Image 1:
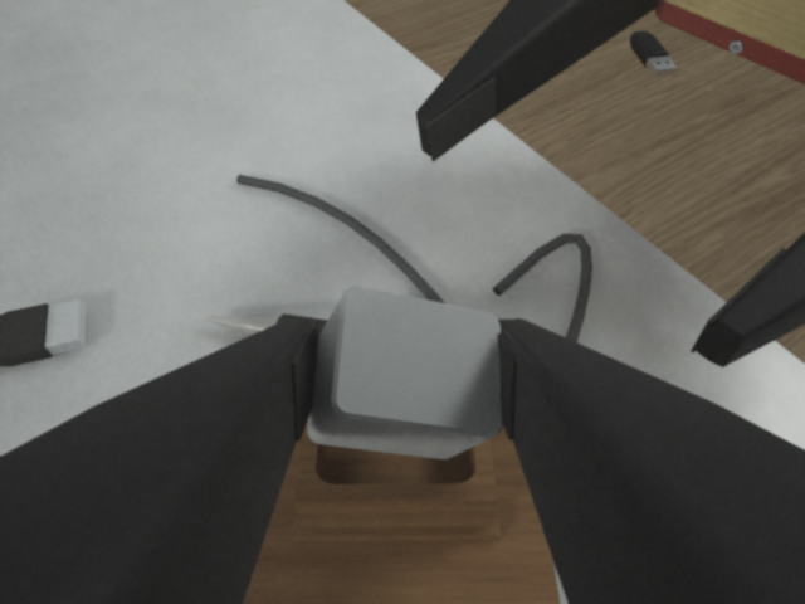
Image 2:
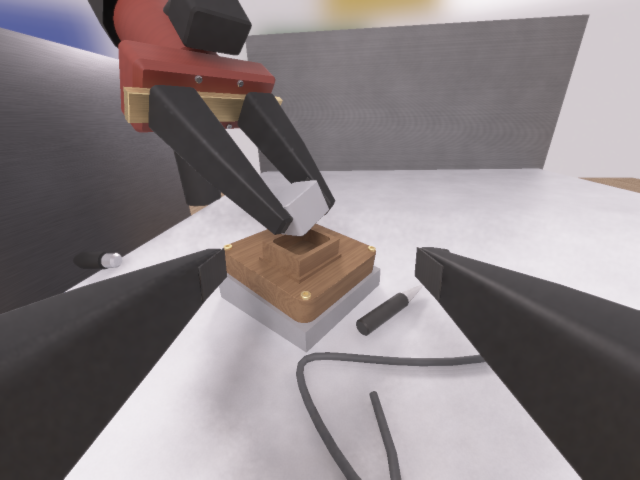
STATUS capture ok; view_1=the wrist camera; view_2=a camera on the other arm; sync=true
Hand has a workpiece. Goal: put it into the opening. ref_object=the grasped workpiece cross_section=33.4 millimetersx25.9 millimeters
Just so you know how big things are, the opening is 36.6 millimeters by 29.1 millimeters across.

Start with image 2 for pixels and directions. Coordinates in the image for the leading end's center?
(304, 221)

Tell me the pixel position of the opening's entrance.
(302, 239)

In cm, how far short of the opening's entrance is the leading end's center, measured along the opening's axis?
1.4 cm

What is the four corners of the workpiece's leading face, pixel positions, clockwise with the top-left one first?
(279, 234), (306, 209), (329, 209), (302, 236)

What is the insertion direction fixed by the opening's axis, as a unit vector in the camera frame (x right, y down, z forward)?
[-0.07, 0.88, 0.47]

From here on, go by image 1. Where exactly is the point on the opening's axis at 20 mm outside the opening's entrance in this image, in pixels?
(394, 376)

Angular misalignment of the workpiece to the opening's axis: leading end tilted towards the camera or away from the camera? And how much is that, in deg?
Away, 20°

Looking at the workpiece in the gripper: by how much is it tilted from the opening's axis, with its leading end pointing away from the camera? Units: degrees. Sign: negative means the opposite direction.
20

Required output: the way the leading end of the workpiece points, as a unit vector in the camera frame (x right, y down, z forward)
[-0.32, 0.41, 0.85]

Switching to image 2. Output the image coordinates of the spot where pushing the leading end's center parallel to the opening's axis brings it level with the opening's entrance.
(303, 238)

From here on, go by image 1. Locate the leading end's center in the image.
(385, 394)

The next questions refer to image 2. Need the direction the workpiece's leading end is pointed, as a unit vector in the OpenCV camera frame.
[0.38, 0.78, 0.49]

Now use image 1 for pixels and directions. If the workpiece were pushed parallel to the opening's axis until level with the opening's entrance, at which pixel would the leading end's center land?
(387, 428)

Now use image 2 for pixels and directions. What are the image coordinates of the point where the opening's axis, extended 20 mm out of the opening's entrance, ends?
(303, 214)

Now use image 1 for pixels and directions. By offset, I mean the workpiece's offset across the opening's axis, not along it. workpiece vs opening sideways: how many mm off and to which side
2 mm, left

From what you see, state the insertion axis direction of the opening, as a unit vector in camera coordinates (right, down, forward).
[0.01, 0.70, 0.72]

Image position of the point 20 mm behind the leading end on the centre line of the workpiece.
(416, 365)

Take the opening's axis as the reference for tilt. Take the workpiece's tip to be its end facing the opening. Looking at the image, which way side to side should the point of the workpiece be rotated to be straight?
Right

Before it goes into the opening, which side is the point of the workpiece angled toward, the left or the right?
It's angled toward the left.

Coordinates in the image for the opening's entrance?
(395, 427)

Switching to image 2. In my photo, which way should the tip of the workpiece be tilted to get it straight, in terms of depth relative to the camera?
Toward the camera

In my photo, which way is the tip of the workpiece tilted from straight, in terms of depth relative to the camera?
Away from the camera
